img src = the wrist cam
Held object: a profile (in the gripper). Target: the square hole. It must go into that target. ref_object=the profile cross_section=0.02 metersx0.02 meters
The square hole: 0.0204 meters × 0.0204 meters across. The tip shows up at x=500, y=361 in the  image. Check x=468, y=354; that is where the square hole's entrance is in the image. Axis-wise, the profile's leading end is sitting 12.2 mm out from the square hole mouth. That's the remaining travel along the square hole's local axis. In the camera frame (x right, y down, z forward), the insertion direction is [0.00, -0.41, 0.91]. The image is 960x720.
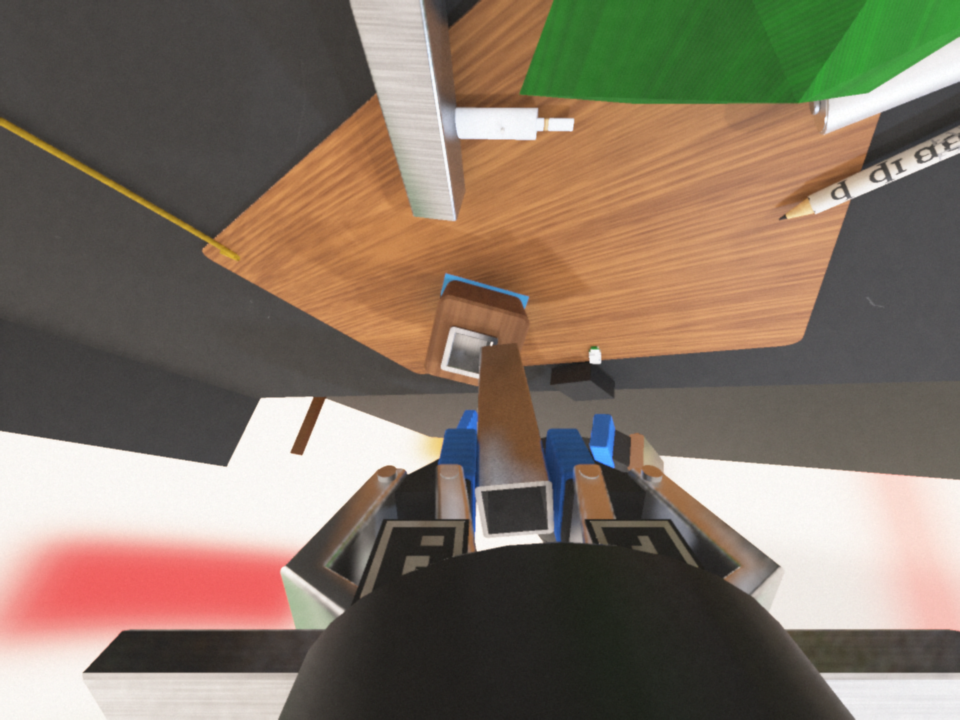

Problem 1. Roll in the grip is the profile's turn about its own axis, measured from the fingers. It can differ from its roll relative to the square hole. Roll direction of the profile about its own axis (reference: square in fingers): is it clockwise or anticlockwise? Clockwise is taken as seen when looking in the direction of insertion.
Anticlockwise
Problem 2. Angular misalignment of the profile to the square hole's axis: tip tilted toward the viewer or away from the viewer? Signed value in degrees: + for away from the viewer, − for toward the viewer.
0
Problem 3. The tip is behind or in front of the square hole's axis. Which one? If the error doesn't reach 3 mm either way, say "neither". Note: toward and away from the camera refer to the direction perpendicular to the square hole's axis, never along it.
neither
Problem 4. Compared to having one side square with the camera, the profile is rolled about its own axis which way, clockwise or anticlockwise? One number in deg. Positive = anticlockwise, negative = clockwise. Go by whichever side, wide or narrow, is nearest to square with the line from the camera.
1
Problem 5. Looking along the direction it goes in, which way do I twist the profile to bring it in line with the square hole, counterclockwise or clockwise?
Twist it 23° clockwise.
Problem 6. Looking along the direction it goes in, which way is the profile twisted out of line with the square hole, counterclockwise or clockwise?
It's twisted 23° counterclockwise out of line.
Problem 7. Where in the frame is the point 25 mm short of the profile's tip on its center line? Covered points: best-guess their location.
x=503, y=386
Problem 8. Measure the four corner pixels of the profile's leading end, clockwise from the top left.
x=479, y=346, x=518, y=342, x=520, y=376, x=484, y=380
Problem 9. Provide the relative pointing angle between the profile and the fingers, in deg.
6°
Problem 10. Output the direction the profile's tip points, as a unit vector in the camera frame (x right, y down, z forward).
[0.00, -0.41, 0.91]
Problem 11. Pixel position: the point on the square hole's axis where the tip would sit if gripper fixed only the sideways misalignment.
x=467, y=363
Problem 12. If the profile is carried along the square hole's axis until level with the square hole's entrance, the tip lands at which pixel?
x=499, y=352
